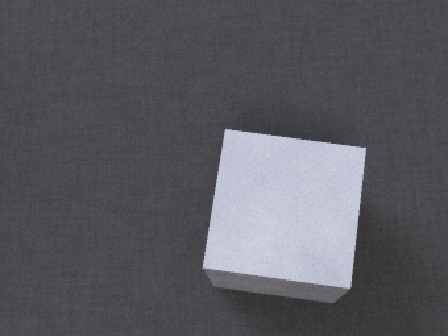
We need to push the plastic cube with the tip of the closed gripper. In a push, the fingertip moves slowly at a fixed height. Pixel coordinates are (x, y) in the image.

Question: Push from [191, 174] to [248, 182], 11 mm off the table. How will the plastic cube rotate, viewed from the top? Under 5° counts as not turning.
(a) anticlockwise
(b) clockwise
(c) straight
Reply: b
